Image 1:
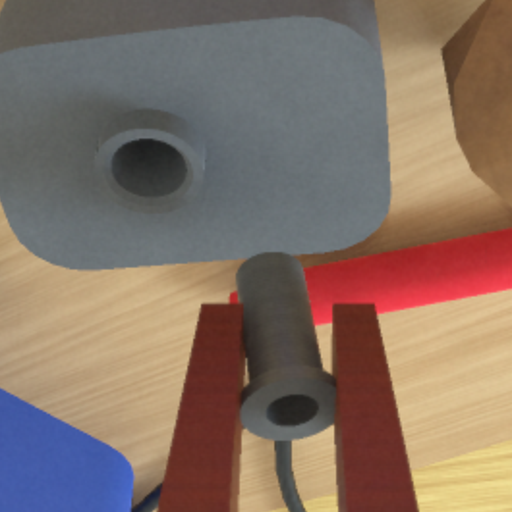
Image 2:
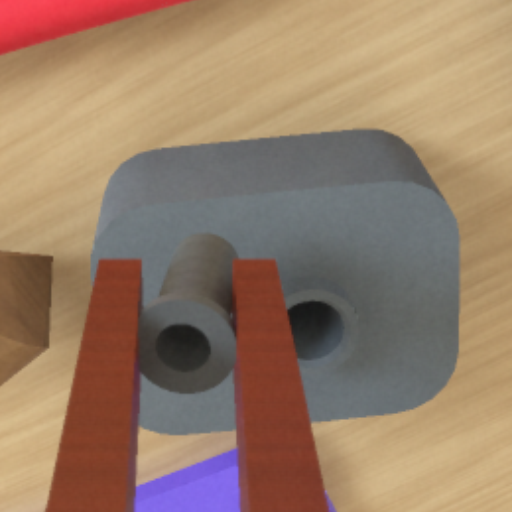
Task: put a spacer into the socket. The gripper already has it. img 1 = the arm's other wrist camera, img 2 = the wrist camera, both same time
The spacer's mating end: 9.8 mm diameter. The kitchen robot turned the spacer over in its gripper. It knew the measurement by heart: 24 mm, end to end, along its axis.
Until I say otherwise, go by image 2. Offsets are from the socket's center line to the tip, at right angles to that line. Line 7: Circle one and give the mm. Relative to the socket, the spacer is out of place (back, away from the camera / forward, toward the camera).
Forward, toward the camera, 17.0 mm
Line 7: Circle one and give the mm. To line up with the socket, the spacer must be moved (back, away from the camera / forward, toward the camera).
Back, away from the camera, 17.0 mm
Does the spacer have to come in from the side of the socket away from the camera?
No
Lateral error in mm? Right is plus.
-14.1 mm
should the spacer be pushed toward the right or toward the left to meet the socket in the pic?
toward the right
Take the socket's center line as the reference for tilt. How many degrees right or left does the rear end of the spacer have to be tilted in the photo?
7° right.
